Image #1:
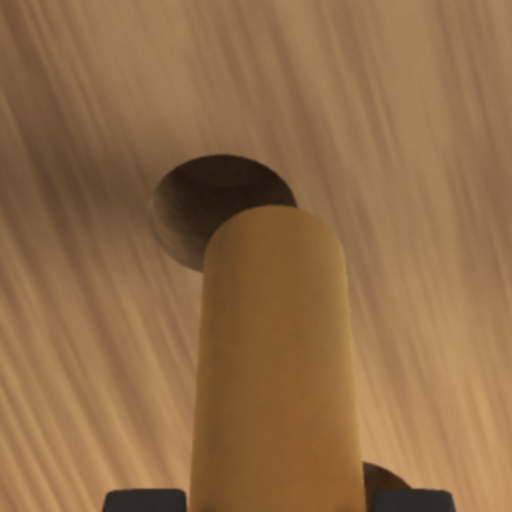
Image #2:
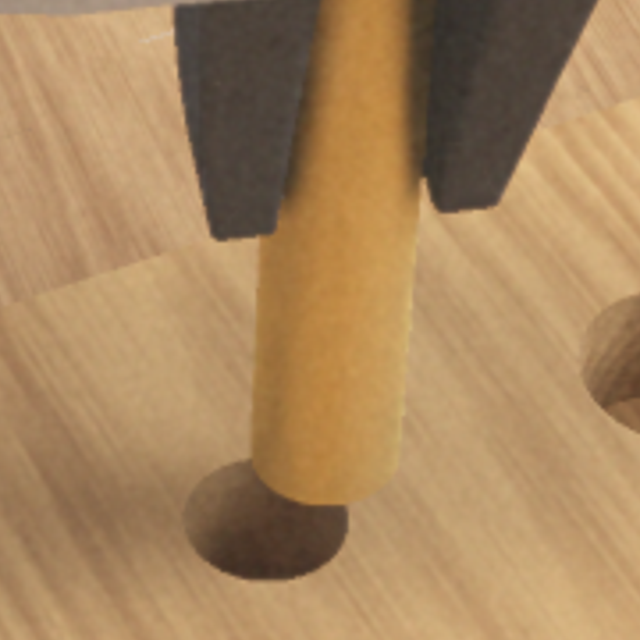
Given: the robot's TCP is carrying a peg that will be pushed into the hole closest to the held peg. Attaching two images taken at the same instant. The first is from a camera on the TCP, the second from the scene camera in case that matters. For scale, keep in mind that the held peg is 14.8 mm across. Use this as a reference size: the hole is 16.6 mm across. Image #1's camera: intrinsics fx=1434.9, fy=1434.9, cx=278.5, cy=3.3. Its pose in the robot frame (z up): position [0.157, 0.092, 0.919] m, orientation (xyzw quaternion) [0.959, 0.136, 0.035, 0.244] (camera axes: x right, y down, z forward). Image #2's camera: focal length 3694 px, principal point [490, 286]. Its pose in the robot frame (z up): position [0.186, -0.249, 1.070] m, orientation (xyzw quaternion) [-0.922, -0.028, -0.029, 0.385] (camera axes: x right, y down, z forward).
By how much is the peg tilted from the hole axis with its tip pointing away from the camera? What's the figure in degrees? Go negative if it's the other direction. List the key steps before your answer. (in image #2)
If it were straight, the peg would be seen about 42° from end-on
It's seen about 45° from end-on
Its tail end leans 45 - 42 = 3° further from the camera, so its tip points nearer to the camera
Answer: -3

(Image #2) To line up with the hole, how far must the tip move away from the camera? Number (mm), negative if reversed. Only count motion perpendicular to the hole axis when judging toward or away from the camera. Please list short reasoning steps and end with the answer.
Image #2: tip at [323, 466], hole at [266, 519]
Image #1: tip at [274, 252], hole at [223, 216]
Let g be the gap along the axis, d the offset away from image #2's camera, and s the offset to the right in image #2
s ≈ 5.4 mm
In image #2 it looks 5.5 mm out along the axis: 0.66 g + 0.75 d - 0.01 s = 5.5
In image #1 it looks 3.5 mm out along the axis: 0.6 g - 0.78 d + 0.15 s = 3.5
Solving: g = 6.6 mm, d = 1.6 mm
Answer: -1.6
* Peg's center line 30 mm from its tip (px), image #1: [276, 457]
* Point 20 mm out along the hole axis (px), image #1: [216, 340]
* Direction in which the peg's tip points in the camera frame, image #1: [-0.01, -0.44, 0.90]
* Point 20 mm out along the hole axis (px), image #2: [273, 381]
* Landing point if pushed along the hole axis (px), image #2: [320, 510]
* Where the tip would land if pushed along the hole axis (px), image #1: [274, 215]
